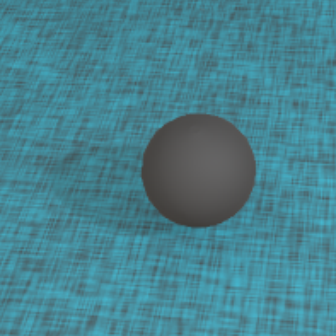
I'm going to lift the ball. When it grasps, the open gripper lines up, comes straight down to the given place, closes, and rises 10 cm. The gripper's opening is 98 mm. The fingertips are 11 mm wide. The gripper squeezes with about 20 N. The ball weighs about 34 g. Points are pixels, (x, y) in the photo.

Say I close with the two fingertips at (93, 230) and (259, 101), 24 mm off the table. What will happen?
It's held firmly, and lifts cleanly.
